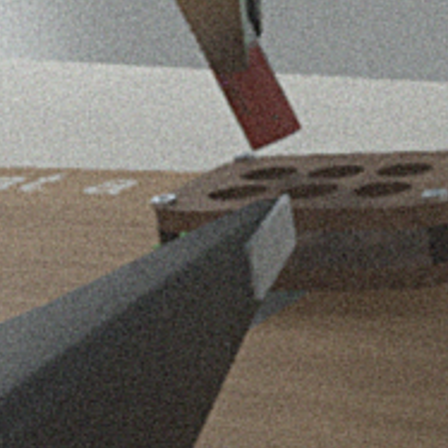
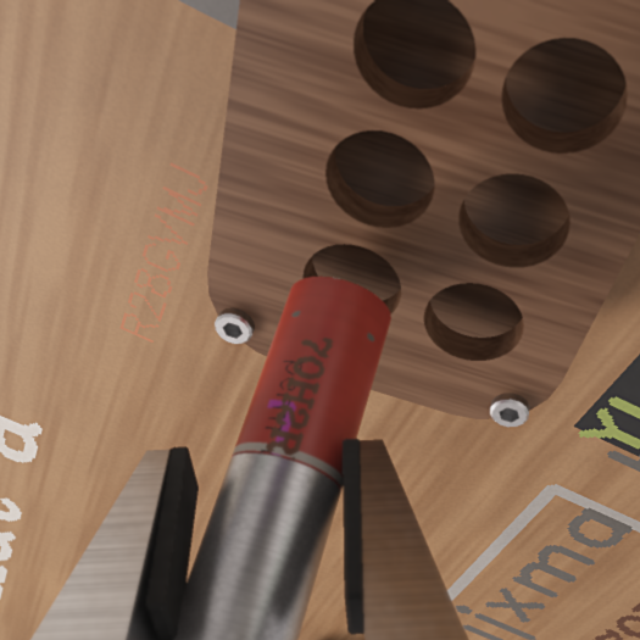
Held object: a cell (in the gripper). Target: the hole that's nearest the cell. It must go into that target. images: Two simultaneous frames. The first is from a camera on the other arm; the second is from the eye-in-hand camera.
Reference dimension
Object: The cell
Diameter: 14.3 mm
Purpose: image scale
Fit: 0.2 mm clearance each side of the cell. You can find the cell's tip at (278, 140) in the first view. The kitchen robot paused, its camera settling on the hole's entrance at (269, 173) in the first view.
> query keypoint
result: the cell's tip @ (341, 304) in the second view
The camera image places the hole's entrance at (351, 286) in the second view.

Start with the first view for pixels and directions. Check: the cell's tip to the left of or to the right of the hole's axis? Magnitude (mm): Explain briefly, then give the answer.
Tip at (278, 140), hole at (269, 173)
Gap along the axis ≈ 8.7 mm
Pushed straight in, it lands at (282, 172)
Its miss has a component of 13.1 px to the right
Scale that way ≈ 3.93 px/mm
Offset = 13.1 / 3.93 = 3.3 mm
Answer: 3.3 mm right
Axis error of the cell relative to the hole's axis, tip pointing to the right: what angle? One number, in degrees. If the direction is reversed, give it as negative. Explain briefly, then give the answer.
Tip at (278, 140)
10 mm back along its center line: (260, 106)
If it were straight, that would be at (273, 103)
The difference has a component of 12.9 px to the left
At about 3.99 px/mm, that's 12.9 / 3.99 = 3.2 mm
Its rear end leans asin(3.2 / 10) = 19° that way, so its tip points to the right
Answer: 19
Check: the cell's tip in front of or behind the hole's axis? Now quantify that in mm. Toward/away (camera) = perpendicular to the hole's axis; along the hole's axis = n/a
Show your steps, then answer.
The first view: tip at (278, 140), hole at (269, 173)
The second view: tip at (341, 304), hole at (351, 286)
Let g be the gap along the axis, d the offset away from the first view's camera, and s the offset to the right in the first view
s ≈ 3.3 mm
In the first view it looks 8.2 mm out along the axis: 0.98 g + 0.22 d = 8.2
In the second view it looks -0.5 mm across the axis (right is positive): -0.88 d - 0.48 s = -0.5
Solving: g = 8.6 mm, d = -1.2 mm
Answer: 1.2 mm in front
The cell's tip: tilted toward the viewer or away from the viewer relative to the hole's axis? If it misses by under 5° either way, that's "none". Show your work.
If it were straight, the cell would be seen about 79° from end-on
It's seen about 87° from end-on
Its rear end leans 87 - 79 = 8° away from the viewer, so its tip points toward the viewer
Answer: Toward
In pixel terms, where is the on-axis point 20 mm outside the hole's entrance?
(259, 99)
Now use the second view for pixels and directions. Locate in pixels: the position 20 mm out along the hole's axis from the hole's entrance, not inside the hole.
(318, 378)
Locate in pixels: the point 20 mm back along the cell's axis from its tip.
(298, 436)
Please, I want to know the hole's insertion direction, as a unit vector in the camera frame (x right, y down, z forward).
[0.18, -0.65, 0.73]
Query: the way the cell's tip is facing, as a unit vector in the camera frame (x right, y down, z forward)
[0.24, -0.86, 0.45]
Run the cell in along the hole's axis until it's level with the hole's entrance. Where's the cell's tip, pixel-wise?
(355, 267)
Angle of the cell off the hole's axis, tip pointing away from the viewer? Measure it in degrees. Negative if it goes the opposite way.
-21
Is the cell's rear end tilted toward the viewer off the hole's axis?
No
